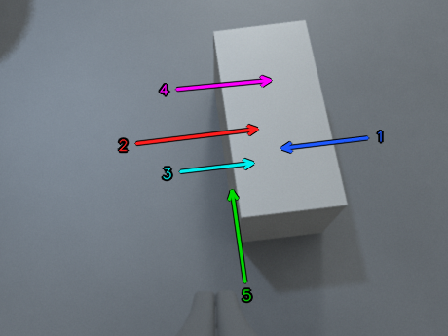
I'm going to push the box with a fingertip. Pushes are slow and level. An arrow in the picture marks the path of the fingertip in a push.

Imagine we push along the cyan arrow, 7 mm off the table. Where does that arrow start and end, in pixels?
From (180, 171) to (252, 163)

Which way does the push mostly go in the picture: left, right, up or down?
right

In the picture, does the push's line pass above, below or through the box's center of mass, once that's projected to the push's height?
Below it

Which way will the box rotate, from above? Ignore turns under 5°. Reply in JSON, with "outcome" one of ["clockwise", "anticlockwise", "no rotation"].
{"outcome": "anticlockwise"}
